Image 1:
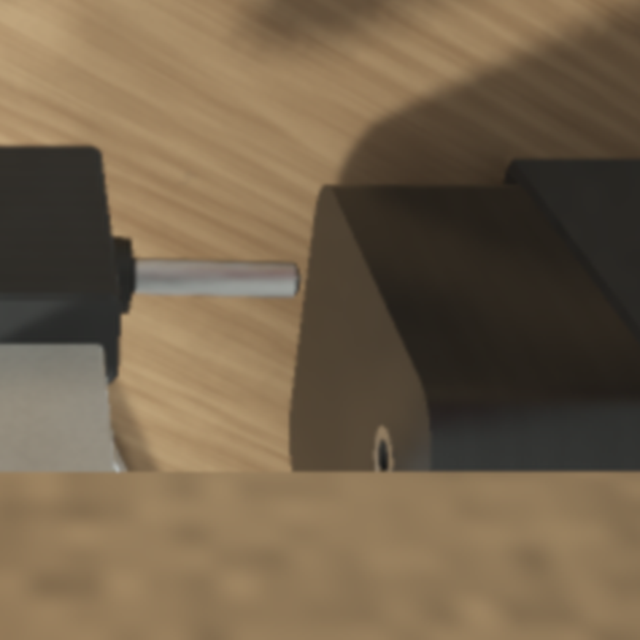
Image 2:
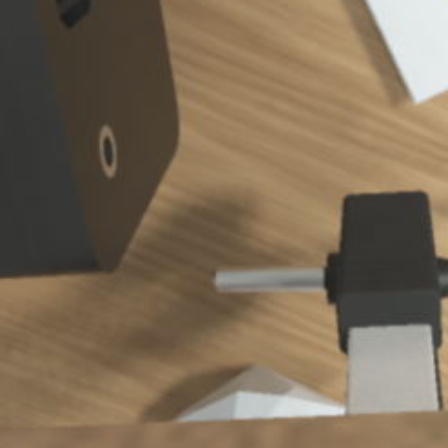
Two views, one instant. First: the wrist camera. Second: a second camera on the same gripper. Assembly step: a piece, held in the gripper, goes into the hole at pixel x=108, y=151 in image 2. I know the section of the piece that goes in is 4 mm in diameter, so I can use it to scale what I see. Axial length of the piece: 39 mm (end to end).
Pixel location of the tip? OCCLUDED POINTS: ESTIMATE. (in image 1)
(297, 280)
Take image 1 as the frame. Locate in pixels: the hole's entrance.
(383, 458)
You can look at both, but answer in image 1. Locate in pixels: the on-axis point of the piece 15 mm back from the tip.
(157, 276)
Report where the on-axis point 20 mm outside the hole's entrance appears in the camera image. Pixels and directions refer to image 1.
(208, 458)
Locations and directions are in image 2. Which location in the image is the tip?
(214, 279)
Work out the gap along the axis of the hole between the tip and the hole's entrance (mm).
12.0 mm
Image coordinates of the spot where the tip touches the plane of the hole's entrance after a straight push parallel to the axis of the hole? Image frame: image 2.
(139, 282)
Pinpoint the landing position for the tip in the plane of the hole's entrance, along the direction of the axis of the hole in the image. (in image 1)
(410, 280)
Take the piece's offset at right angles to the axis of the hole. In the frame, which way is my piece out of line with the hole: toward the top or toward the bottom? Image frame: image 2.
bottom
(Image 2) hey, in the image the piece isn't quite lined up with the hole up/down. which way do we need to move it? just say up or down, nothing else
up
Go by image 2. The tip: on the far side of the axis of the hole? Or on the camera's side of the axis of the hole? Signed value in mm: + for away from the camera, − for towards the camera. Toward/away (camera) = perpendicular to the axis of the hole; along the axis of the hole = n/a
10.8
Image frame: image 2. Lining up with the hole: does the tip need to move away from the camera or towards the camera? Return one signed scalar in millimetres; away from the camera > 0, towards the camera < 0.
-10.8
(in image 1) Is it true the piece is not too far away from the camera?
Yes
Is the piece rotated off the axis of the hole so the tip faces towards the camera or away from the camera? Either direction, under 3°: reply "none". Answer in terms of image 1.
none
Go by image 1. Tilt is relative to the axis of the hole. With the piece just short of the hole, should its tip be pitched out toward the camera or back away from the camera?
Out toward the camera
